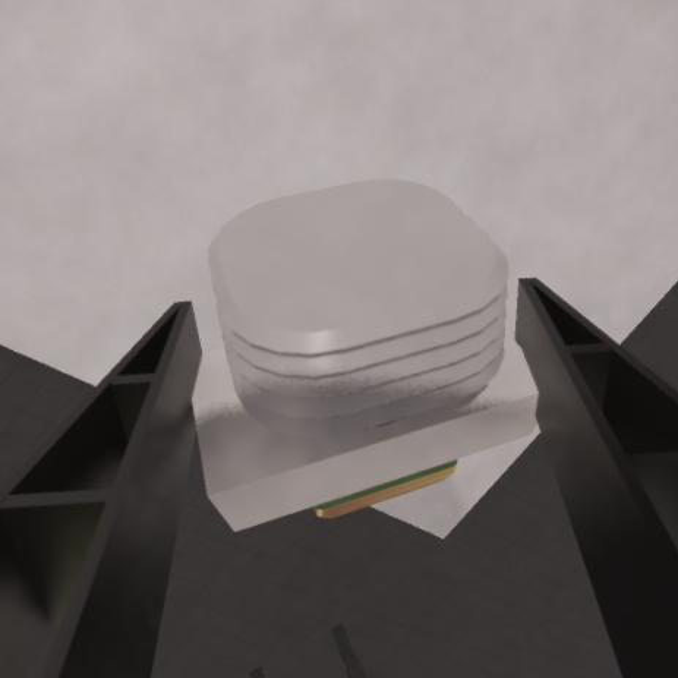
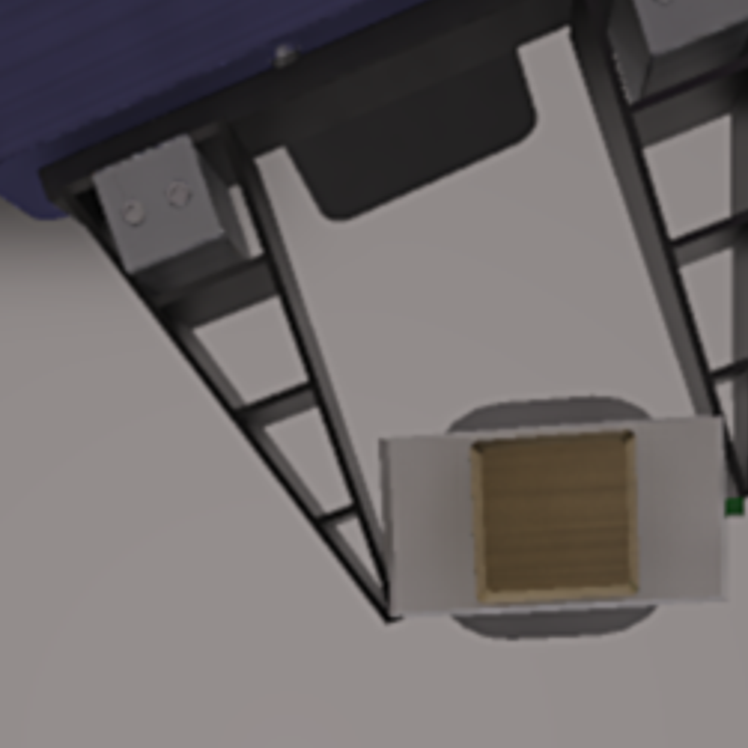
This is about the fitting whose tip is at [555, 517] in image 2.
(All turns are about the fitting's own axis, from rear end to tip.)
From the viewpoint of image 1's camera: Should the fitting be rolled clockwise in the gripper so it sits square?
Yes

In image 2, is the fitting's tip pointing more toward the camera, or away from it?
Toward

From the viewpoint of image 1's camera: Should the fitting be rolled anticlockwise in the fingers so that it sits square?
No

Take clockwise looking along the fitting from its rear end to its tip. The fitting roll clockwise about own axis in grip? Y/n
No
